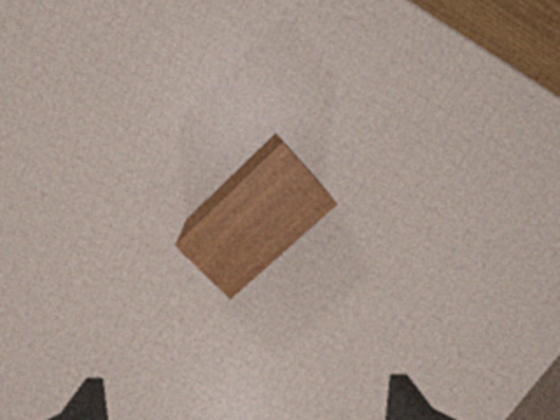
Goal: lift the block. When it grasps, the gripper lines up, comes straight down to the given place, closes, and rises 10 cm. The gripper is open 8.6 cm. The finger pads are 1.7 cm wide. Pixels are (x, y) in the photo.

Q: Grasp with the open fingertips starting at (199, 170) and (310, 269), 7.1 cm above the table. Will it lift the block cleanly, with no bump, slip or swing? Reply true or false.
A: false
